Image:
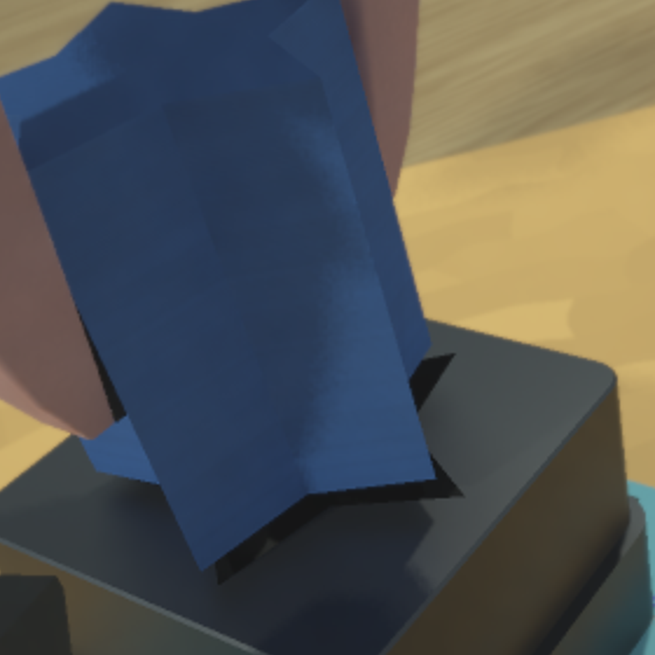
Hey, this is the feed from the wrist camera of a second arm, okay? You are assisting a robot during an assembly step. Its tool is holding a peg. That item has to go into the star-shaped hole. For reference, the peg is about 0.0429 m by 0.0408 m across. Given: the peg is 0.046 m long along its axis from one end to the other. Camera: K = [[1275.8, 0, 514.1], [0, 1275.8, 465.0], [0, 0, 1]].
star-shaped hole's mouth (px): (300, 442)
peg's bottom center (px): (281, 435)
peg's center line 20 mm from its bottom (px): (226, 290)
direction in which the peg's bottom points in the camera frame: [0.18, 0.76, 0.62]
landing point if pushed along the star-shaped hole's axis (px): (287, 455)
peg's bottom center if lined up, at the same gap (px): (294, 423)
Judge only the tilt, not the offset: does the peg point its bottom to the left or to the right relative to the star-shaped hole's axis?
right
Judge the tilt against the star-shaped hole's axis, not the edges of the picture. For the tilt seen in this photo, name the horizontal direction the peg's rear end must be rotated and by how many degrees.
Right, 3°
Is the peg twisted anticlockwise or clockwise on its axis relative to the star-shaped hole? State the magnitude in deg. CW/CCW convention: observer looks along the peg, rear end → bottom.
0°
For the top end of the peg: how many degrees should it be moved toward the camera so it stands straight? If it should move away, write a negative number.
+2°
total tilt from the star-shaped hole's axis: 3°
